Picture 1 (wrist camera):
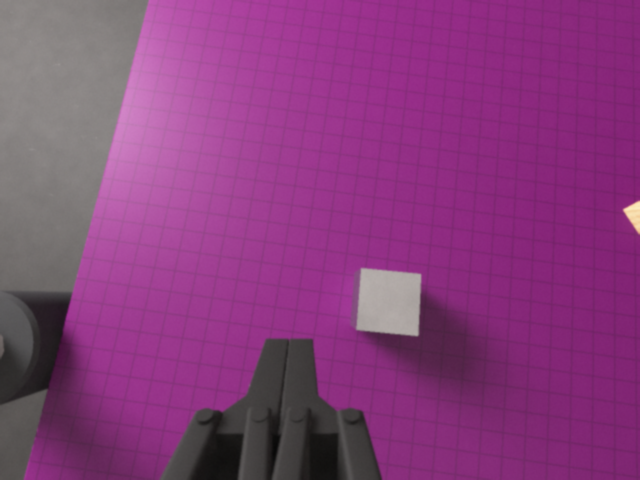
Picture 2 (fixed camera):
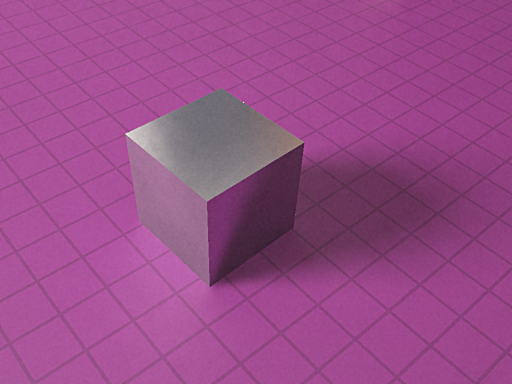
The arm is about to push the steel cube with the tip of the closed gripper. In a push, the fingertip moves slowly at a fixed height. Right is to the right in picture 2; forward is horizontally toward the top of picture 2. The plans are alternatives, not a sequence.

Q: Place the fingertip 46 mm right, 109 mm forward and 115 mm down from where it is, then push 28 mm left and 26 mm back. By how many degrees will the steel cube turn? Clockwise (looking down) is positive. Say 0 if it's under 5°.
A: -17

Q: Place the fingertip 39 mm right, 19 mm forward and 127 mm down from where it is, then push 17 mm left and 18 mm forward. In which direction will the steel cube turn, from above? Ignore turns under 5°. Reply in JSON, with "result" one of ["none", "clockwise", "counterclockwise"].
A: {"result": "clockwise"}

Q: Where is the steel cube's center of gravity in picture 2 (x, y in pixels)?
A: [215, 184]

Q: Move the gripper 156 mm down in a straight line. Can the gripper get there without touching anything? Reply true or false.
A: false
